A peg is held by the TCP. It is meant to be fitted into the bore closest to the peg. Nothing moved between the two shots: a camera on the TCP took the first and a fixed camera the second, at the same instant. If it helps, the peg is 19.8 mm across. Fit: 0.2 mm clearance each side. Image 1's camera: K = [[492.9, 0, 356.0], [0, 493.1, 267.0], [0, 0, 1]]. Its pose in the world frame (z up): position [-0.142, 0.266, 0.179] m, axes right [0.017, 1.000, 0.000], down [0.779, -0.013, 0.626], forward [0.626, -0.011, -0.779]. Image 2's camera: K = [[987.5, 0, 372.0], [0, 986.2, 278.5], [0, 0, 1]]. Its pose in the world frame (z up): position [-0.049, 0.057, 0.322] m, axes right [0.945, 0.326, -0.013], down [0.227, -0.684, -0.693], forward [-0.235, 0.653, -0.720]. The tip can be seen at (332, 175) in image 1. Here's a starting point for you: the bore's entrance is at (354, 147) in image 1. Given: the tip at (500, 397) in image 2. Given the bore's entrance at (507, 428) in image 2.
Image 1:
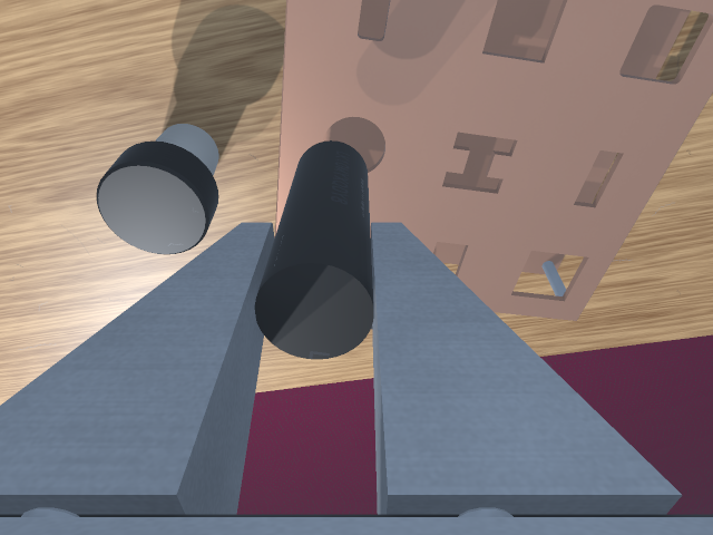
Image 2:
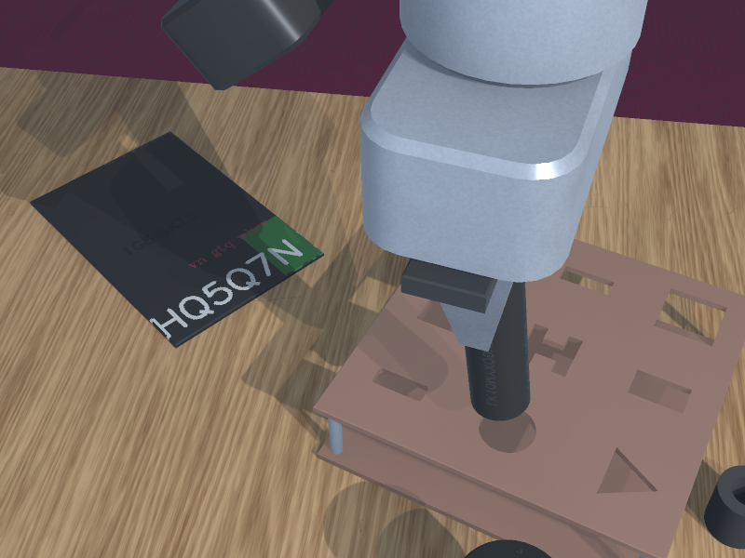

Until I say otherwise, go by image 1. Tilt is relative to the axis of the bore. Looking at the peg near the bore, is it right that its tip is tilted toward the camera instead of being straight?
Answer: No
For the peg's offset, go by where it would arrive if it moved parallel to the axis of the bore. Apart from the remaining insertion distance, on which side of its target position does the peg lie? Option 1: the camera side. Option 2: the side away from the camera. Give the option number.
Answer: 1
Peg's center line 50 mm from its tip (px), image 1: (320, 270)
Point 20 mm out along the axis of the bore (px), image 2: (512, 394)
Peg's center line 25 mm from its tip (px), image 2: (496, 347)
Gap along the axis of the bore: 24.4 mm
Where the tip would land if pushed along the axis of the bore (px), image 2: (494, 439)
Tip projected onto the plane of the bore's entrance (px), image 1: (335, 138)
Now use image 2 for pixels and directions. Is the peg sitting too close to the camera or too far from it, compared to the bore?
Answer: Too close
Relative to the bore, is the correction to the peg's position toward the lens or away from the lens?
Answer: Away from the lens
